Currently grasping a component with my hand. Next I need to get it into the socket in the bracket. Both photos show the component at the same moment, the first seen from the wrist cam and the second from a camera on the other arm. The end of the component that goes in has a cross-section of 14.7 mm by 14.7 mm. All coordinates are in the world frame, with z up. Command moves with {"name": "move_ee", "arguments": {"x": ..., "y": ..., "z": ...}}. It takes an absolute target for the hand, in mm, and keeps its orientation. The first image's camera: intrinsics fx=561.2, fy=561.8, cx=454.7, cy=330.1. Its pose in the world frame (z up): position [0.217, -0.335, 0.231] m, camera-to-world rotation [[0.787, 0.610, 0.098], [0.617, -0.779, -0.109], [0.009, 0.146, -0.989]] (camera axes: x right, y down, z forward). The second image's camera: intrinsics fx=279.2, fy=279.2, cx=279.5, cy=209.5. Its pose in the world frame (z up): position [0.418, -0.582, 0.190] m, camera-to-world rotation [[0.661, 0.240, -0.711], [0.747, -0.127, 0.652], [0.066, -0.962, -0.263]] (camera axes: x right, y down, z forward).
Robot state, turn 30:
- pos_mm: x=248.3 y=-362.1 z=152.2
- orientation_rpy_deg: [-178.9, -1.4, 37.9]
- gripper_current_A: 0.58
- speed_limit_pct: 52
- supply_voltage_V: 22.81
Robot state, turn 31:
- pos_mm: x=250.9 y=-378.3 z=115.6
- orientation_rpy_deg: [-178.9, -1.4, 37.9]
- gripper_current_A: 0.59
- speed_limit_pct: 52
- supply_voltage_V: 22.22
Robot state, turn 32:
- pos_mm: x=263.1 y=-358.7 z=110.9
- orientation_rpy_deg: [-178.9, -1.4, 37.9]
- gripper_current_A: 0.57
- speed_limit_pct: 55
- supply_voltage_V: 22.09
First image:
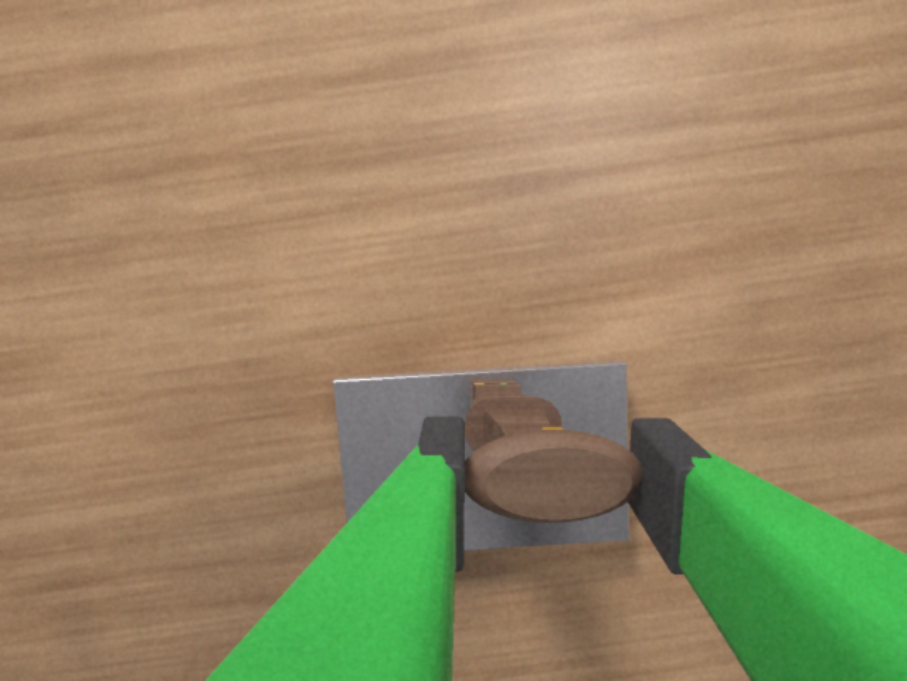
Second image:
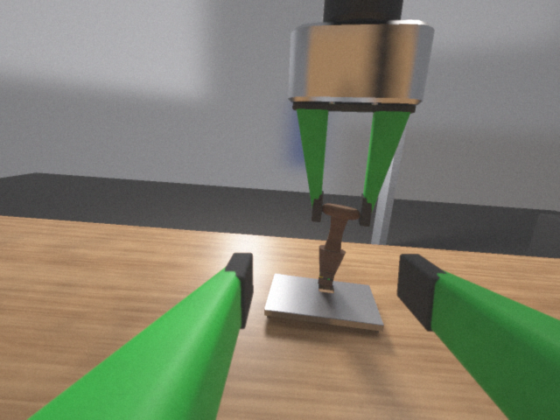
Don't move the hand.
{"name": "move_ee", "arguments": {"x": 263.1, "y": -358.7, "z": 110.9}}
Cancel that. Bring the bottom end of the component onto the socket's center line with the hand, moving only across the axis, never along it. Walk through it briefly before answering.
Now at x=263.1 y=-358.7 z=110.9
Move by x=6.0 y=-4.8 z=0.0
x: 263.1 + 6.0 = 269.1
y: -358.7 - 4.8 = -363.5
z: 110.9 + 0.0 = 110.9
Final answer: {"name": "move_ee", "arguments": {"x": 269.1, "y": -363.5, "z": 110.9}}
